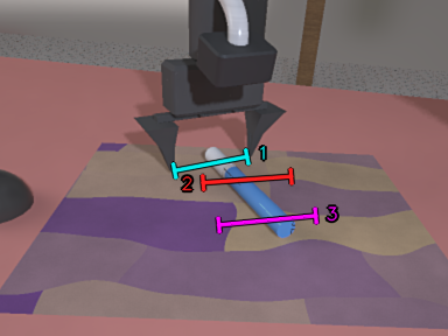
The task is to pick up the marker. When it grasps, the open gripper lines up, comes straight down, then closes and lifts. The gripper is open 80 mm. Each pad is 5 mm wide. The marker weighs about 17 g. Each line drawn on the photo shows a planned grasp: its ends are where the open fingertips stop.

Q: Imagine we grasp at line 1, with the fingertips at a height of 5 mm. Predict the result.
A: It's held firmly, and lifts cleanly.
